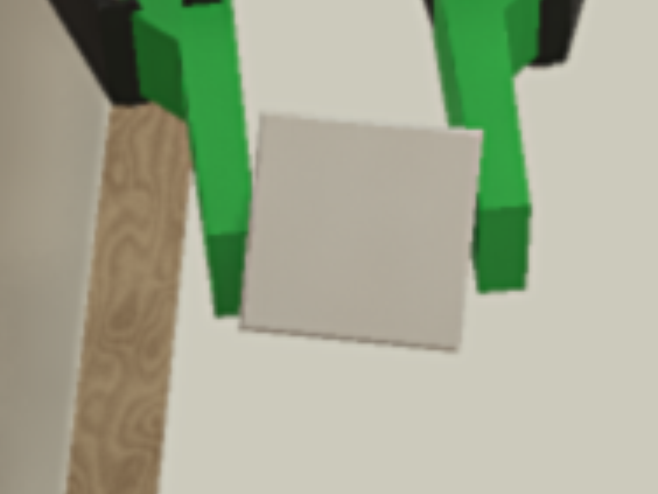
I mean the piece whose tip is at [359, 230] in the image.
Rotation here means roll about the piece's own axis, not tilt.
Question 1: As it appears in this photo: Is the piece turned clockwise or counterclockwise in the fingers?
Clockwise
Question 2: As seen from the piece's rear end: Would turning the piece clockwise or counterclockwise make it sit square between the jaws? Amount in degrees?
Clockwise, 11.0°
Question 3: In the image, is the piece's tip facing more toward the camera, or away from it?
Toward
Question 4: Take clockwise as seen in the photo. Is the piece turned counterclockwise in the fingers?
No
